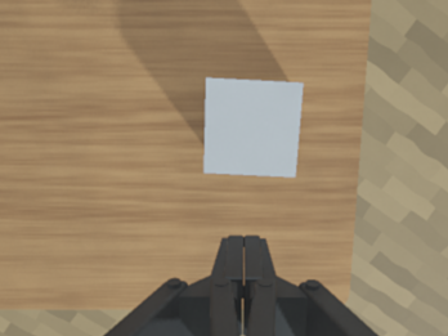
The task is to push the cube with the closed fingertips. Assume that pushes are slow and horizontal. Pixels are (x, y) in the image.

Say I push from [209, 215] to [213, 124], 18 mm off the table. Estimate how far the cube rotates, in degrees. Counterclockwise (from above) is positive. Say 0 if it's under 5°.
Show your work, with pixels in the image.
In the image, it goes mostly up.
The center of mass is at [251, 124].
The push's line passes left of the center of mass.
Pushing up, left of the center of mass, turns it clockwise.
Answer: -37
